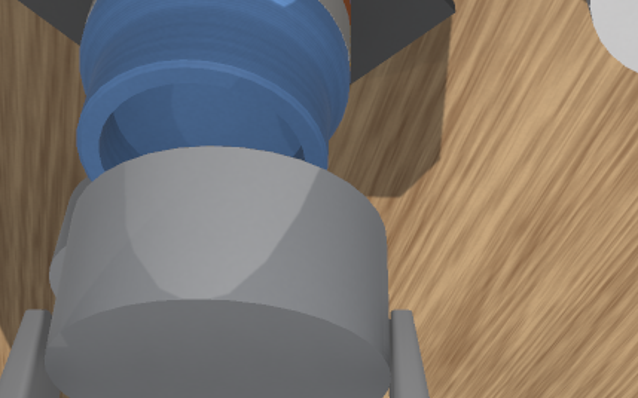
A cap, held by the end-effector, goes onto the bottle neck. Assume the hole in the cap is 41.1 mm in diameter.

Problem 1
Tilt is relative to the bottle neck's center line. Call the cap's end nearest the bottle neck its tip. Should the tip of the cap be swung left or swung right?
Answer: It should be swung right.

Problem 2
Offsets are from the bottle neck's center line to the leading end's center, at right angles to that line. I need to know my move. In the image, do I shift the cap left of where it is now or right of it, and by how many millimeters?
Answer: Left of it, 6.0 mm

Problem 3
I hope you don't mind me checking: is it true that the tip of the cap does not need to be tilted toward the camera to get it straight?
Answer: Yes

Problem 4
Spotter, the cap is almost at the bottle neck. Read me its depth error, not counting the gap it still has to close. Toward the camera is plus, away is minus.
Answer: +3.6 mm

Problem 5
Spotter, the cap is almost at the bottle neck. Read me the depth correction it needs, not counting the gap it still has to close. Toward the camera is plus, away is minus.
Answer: -3.6 mm
